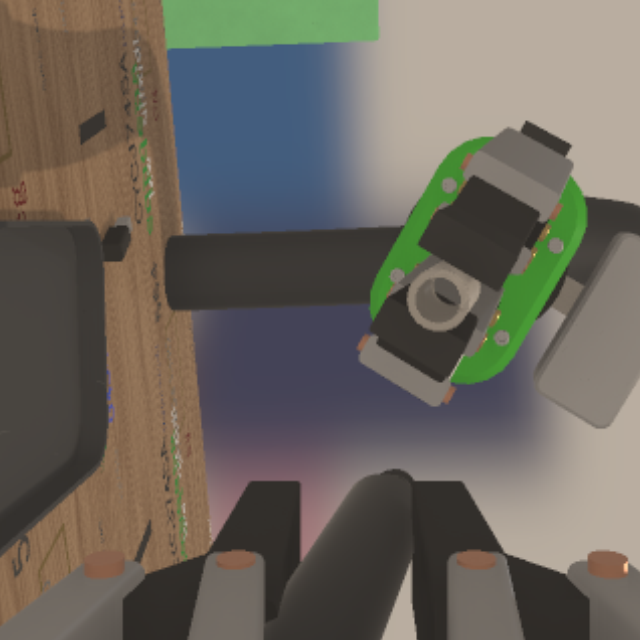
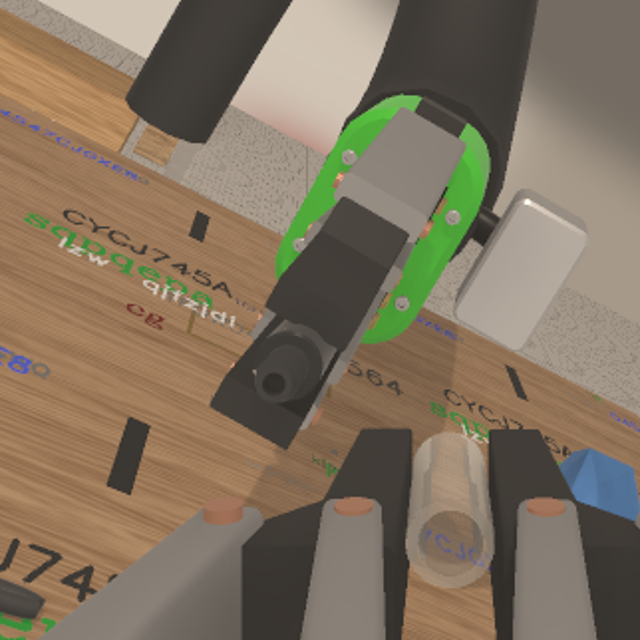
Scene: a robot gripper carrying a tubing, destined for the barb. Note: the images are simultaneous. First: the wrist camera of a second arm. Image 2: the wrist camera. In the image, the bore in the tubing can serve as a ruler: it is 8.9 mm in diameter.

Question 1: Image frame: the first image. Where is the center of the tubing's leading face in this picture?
(437, 300)

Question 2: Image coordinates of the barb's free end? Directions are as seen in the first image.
(397, 487)

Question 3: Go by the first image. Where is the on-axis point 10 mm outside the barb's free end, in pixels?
(405, 471)

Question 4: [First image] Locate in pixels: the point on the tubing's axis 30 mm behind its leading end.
(452, 286)

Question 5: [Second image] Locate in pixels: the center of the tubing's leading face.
(448, 467)

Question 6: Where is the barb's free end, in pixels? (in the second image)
(273, 384)

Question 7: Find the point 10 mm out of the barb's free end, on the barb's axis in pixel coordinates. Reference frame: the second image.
(263, 398)

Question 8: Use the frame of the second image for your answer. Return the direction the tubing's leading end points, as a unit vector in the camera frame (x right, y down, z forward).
[-0.02, 0.01, 1.00]

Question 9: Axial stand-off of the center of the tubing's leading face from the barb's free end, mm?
11.7 mm

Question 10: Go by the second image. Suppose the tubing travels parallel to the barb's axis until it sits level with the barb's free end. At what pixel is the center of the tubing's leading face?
(448, 446)

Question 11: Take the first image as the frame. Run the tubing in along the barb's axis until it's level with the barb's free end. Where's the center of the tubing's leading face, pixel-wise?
(430, 306)

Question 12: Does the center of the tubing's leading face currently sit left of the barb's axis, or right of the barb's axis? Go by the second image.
right

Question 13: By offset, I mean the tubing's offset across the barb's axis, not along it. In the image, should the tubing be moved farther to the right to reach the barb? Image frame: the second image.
No

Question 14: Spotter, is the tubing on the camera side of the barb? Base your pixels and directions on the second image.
No

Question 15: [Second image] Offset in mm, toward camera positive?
-1.2 mm

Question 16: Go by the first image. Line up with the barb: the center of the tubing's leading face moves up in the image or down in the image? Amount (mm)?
down, 33.2 mm

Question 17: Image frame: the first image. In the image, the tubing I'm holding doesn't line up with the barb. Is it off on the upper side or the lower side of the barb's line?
upper
